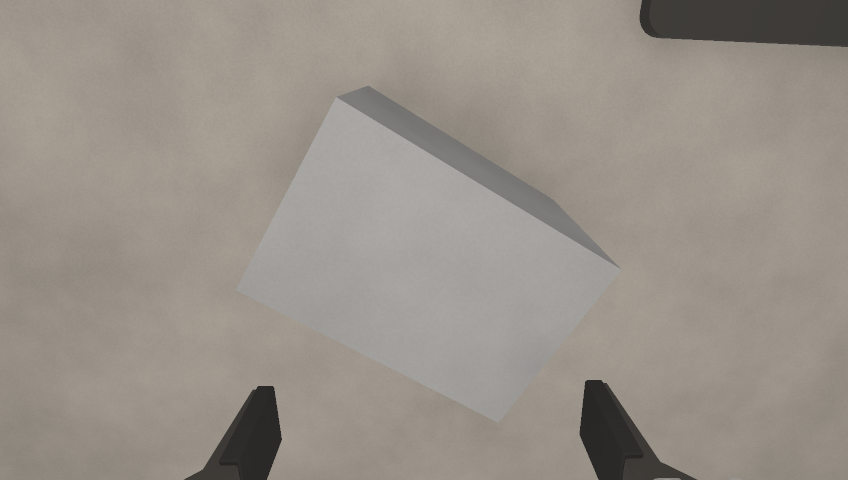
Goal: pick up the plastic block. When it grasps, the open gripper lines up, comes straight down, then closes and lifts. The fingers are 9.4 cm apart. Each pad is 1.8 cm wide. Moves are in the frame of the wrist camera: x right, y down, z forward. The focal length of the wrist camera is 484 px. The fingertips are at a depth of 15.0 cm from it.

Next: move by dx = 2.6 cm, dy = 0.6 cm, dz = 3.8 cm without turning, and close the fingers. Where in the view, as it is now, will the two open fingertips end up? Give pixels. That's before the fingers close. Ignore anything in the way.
[374, 393] and [616, 389]

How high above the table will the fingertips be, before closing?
5.0 cm

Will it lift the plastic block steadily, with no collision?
No.
